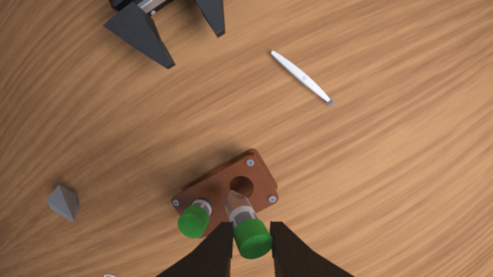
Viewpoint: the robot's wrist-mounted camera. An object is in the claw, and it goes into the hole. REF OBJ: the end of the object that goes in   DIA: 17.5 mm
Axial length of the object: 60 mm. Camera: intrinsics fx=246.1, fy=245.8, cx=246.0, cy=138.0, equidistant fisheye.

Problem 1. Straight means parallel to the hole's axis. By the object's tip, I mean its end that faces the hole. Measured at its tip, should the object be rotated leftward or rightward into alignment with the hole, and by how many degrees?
Rightward, 25.2°
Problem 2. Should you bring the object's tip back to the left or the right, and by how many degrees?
The right, 25.2°
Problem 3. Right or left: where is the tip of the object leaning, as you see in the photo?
left
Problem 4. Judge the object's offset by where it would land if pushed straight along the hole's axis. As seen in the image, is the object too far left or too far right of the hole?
Too far left
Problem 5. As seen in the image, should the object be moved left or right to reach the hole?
Right
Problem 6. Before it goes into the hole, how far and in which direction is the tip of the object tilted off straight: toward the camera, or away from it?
5.9° toward the camera
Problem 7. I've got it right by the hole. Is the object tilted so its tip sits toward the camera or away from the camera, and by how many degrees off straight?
Tip toward the camera, 5.9°
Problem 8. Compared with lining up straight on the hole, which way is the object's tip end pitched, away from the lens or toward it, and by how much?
Toward the lens, 5.9°
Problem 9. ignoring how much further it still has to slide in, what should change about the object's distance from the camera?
make it closer
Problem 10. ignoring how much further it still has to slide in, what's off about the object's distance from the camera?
it's too far
